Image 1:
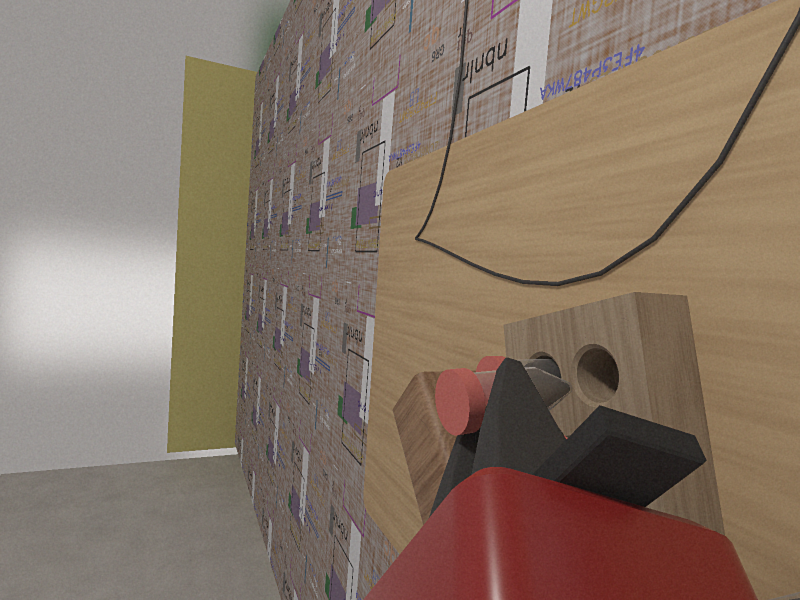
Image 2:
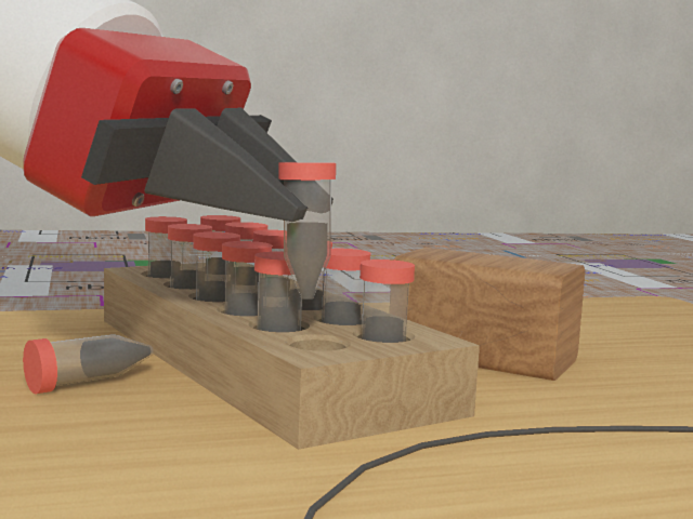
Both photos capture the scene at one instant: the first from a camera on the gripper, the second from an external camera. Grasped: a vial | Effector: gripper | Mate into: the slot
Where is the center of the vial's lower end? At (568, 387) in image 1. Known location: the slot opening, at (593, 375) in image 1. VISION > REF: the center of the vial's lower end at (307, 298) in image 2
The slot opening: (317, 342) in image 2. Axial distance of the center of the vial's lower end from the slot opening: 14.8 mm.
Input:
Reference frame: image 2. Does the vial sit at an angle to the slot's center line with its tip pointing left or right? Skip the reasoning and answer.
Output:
right
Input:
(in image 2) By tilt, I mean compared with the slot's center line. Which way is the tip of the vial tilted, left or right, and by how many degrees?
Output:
Right, 2 degrees
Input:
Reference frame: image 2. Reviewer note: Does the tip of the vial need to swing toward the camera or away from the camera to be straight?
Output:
The tip needs to swing 3° away from the camera.
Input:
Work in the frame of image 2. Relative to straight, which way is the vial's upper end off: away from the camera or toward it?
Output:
Its upper end is off away from the camera.
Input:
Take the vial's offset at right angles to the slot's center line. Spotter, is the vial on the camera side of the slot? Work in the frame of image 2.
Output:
No
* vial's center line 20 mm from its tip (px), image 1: (520, 393)
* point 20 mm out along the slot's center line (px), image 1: (549, 376)
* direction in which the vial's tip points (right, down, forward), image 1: [0.90, -0.02, 0.44]
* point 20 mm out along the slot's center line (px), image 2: (320, 284)
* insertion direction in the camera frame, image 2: [-0.04, 0.99, 0.16]
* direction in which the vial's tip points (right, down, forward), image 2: [0.00, 0.99, 0.11]
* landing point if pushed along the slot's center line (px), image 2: (305, 340)
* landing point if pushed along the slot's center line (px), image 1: (600, 386)
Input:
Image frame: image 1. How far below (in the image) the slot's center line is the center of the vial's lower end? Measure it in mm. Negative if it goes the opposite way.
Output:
3.9
